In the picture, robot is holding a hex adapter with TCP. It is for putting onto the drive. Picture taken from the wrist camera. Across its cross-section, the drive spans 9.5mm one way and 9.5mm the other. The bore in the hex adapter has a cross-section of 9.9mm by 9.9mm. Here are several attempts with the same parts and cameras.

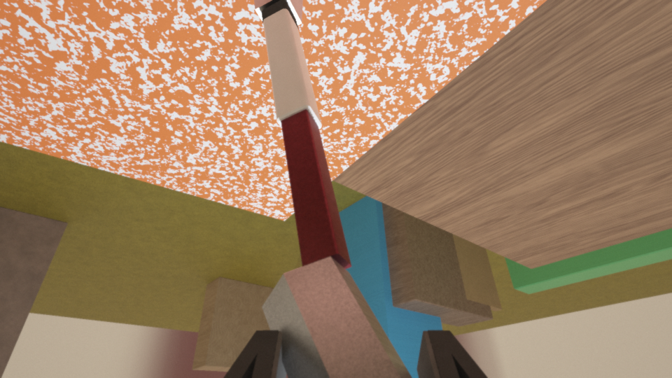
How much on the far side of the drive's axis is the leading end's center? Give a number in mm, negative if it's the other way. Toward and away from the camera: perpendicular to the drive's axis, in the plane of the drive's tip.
0

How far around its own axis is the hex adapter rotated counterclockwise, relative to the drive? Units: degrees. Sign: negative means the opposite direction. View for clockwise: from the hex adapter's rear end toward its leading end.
1

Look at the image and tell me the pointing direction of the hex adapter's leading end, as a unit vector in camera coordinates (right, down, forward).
[-0.44, -0.63, 0.64]

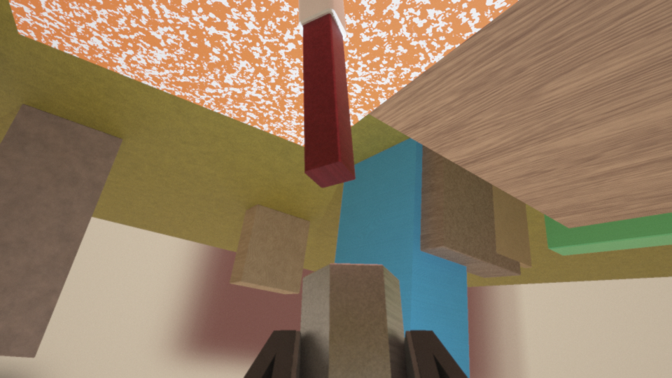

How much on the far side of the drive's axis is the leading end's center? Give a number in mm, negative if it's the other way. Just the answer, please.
8

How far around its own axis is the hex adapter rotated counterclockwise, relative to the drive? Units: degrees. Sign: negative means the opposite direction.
1

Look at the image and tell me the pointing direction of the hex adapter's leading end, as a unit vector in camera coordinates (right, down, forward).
[0.00, -0.85, 0.52]
